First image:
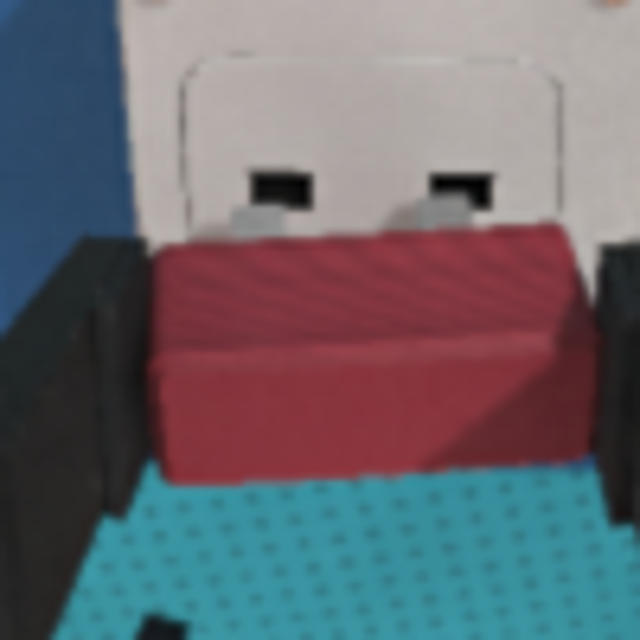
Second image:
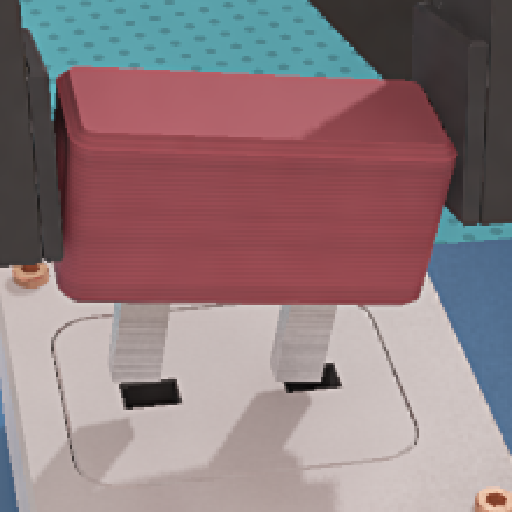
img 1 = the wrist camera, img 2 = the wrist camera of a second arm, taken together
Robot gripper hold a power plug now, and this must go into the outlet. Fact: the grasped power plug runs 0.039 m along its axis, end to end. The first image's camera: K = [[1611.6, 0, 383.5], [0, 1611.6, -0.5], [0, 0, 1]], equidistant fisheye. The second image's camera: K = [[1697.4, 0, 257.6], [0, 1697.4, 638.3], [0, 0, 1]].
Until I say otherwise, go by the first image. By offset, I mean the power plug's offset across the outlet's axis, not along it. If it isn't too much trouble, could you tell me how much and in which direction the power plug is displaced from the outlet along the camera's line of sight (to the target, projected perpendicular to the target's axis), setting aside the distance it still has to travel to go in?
1 mm away from the camera
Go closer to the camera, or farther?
Closer.
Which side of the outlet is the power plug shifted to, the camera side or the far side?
The far side, 1 mm.
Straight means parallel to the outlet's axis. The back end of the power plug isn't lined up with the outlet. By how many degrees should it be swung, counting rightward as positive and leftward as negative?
-7°
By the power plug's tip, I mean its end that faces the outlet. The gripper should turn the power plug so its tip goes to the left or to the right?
So the tip goes to the right.
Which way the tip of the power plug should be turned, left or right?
It should be turned to the right.
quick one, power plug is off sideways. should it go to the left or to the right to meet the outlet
to the right
